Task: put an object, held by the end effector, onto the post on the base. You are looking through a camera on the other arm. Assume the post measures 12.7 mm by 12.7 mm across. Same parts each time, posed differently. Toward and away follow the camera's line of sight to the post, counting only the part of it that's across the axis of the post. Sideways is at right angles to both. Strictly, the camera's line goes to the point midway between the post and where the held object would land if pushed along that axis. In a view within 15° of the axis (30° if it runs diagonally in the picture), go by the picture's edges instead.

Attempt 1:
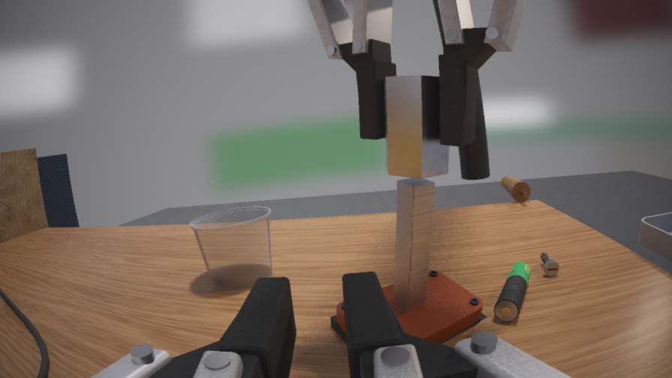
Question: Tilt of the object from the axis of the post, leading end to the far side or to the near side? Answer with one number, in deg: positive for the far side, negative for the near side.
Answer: 0
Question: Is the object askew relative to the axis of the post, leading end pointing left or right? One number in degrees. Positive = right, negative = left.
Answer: 0
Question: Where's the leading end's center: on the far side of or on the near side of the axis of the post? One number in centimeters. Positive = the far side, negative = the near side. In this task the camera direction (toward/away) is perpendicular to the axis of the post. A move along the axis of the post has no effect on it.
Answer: -0.01
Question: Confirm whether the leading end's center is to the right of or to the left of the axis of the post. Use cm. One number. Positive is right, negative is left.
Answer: -0.01
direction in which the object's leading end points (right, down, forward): [0.05, 0.95, 0.30]
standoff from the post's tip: 0.51 cm

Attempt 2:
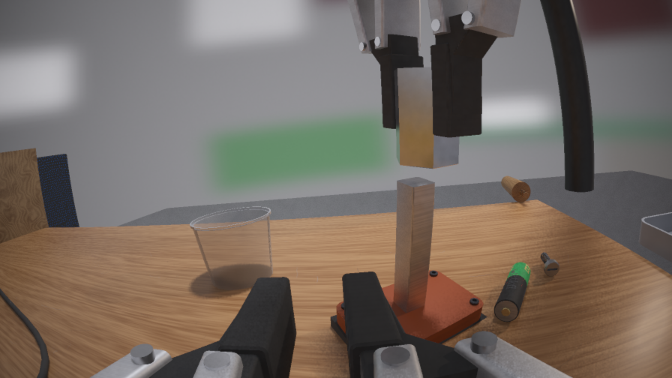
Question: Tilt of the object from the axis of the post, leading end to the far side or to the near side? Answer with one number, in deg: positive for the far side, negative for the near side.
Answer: 1
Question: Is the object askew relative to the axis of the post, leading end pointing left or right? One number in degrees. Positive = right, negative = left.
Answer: 0
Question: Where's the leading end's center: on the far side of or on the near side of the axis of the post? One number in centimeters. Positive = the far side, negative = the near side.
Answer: 0.32
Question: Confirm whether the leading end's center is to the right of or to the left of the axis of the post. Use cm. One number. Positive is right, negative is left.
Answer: 0.45
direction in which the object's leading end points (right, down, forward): [0.06, 0.95, 0.32]
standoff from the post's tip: 0.88 cm

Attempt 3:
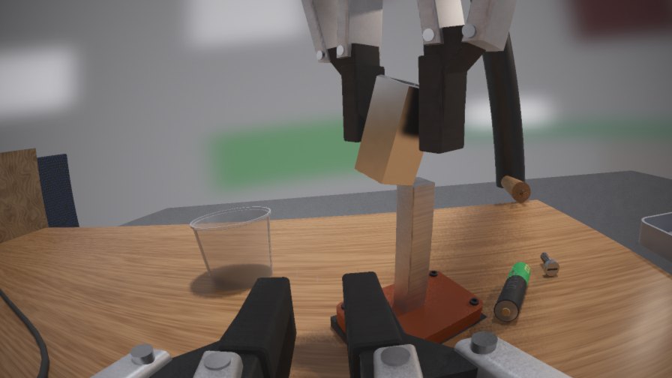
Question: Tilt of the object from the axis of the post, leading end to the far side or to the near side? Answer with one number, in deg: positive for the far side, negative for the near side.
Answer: 7
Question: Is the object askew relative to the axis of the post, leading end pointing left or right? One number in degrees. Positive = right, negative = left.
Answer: -16
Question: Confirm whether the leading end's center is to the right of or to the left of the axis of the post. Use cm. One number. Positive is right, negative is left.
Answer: -1.37
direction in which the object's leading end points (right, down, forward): [-0.20, 0.87, 0.45]
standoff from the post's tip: 0.44 cm

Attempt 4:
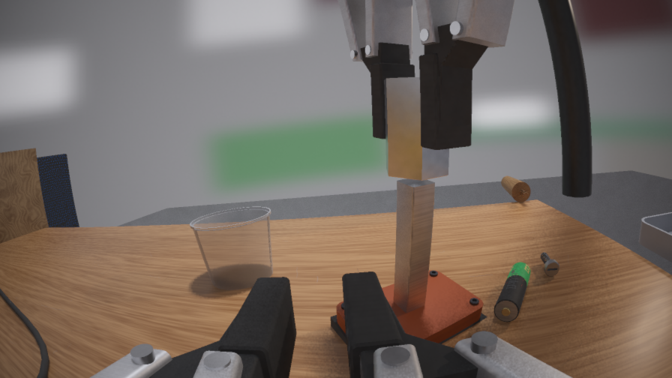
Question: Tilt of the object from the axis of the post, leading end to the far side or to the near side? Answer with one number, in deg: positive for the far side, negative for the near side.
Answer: 0
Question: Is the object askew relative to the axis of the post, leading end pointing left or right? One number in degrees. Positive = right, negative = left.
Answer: 0
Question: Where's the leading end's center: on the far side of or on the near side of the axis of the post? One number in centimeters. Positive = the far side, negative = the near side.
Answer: 0.00
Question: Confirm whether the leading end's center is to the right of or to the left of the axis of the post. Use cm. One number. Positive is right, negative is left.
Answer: 0.00
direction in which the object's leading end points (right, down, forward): [0.05, 0.95, 0.30]
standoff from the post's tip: 0.45 cm

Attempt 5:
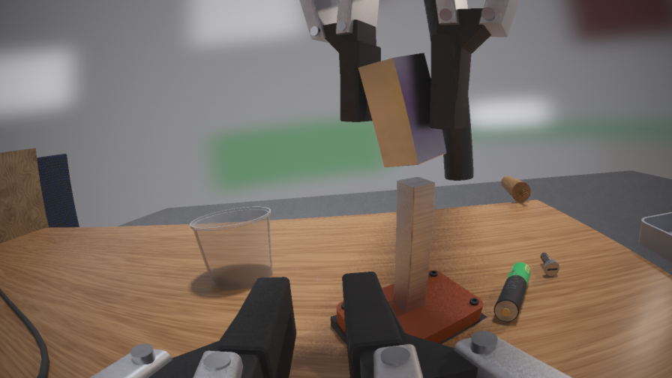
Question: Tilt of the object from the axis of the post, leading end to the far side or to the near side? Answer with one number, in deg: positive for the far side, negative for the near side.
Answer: 4
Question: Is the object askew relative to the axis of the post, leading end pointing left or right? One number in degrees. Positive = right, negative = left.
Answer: 12
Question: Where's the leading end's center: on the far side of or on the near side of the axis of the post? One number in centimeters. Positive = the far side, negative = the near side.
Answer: -0.52
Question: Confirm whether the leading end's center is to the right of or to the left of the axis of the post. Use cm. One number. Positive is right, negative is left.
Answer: -0.13
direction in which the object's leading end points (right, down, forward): [0.27, 0.92, 0.30]
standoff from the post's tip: 1.24 cm

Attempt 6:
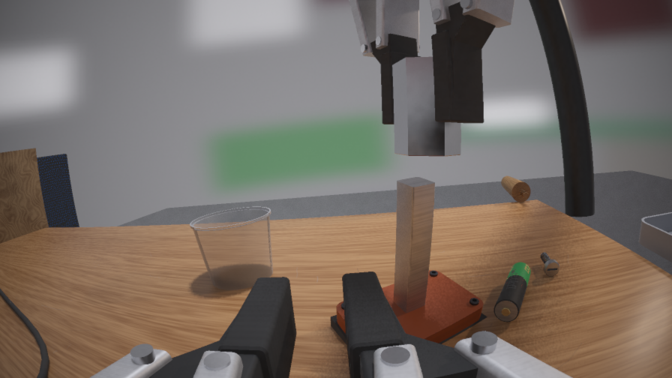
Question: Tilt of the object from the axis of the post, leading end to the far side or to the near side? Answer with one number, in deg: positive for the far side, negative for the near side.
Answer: -7
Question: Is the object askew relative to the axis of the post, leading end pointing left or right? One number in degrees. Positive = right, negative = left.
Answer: 1
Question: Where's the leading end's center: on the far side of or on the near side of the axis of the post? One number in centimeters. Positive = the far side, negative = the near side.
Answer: 0.20
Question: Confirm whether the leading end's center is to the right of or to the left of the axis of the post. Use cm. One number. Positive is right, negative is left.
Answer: 0.49
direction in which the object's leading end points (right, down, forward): [0.03, 0.98, 0.19]
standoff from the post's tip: 1.20 cm

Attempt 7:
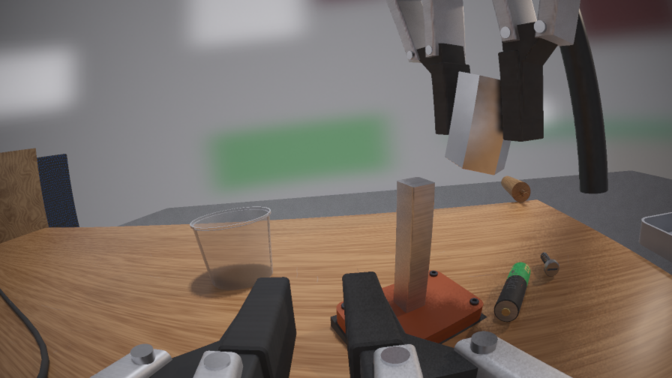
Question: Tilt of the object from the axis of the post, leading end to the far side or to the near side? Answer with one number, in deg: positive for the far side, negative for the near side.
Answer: 5
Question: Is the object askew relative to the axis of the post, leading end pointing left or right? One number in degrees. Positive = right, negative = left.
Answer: -9
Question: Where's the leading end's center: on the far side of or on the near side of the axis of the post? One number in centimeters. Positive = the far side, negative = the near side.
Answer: 1.24
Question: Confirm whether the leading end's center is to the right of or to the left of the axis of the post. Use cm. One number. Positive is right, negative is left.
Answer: 2.67
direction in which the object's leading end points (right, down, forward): [-0.08, 0.90, 0.42]
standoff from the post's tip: 0.70 cm

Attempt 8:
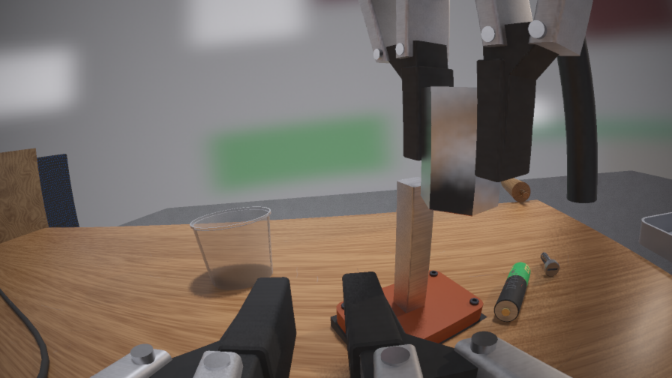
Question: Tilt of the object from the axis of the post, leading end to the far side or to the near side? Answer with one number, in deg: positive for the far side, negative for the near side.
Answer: 0
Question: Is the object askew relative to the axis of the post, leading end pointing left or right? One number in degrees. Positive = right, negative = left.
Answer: 0
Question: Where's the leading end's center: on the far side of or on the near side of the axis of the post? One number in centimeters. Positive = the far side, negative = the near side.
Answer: -2.42
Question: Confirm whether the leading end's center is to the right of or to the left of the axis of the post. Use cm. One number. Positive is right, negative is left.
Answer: 1.75
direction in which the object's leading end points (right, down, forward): [0.05, 0.95, 0.30]
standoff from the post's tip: 0.01 cm
